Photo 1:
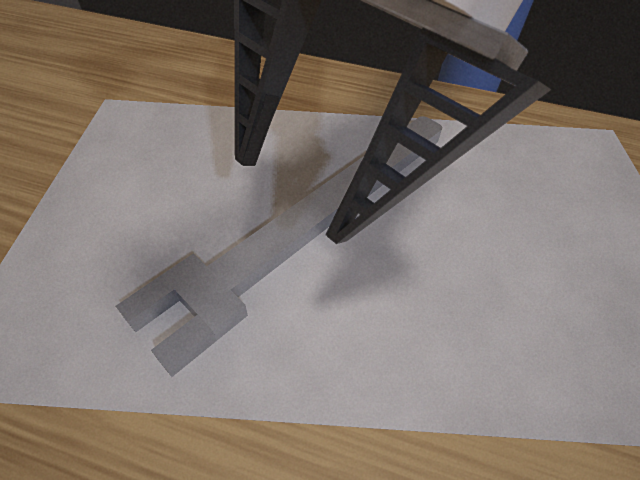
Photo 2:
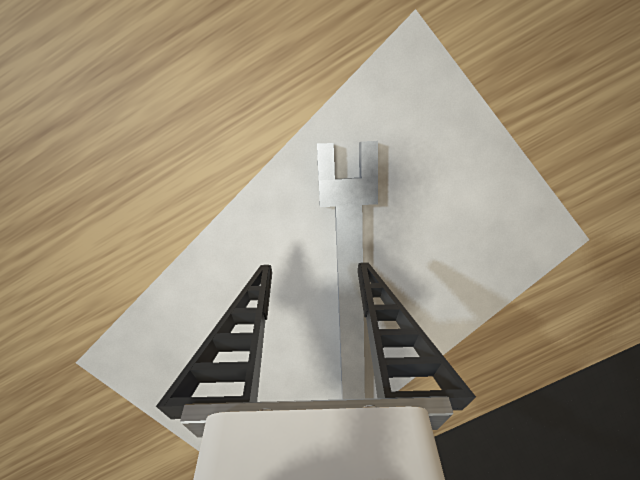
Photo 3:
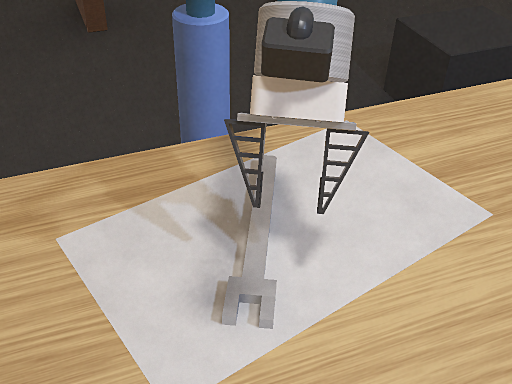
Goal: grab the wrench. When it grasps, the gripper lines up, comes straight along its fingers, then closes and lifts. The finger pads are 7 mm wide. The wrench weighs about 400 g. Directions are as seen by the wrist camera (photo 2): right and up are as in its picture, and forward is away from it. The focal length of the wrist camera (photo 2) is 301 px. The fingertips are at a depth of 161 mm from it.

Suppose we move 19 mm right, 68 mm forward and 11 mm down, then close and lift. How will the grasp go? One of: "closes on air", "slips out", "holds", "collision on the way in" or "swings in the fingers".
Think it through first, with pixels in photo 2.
Open fingertips: (310, 274) and (370, 273)
Their height above the table: 6 mm
Way in: clear.
The fingers overlap it by 8 mm from their tips.
Width at the pads: 18 mm
Once gripped, the pads press on it head-on.
Weight: about 400 g
Center of mass: (350, 280)
The pads can hold that.
Answer: holds

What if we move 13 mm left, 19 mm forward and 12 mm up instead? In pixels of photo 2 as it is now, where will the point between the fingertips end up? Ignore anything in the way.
(292, 245)

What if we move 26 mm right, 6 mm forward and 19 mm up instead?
(361, 232)

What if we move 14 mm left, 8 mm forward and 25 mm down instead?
(290, 311)

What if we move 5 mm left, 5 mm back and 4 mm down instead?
(304, 276)

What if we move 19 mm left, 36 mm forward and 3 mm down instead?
(286, 267)

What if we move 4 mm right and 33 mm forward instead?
(322, 263)

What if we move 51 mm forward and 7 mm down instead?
(316, 271)

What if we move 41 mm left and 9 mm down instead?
(237, 283)
